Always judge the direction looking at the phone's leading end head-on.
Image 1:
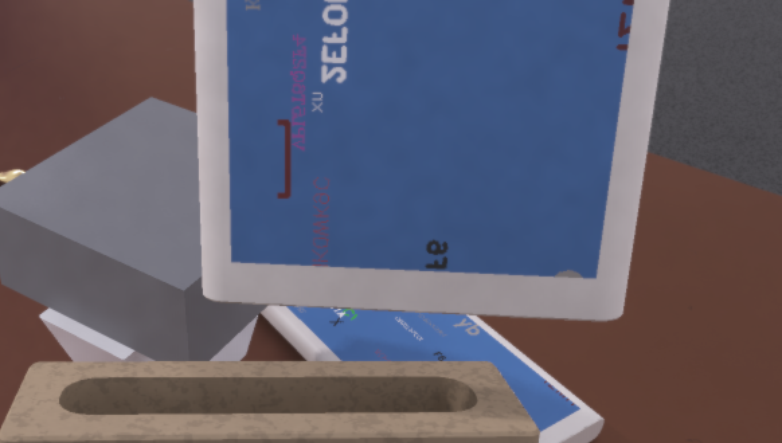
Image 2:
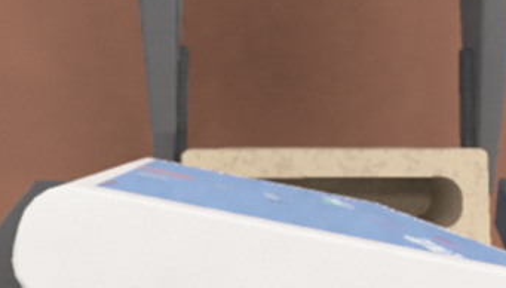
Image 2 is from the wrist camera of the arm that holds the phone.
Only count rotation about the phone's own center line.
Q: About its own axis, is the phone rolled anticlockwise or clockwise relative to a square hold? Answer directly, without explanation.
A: anticlockwise

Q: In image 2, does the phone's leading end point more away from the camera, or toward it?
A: away
